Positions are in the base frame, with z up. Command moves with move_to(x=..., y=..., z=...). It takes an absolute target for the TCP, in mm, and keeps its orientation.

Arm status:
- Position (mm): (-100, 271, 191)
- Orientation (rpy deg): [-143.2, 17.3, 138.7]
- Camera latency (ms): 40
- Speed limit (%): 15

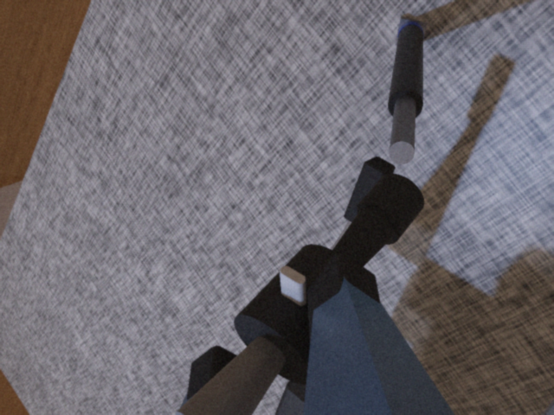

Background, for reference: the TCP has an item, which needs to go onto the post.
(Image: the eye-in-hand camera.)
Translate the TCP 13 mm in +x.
move_to(x=-87, y=271, z=191)
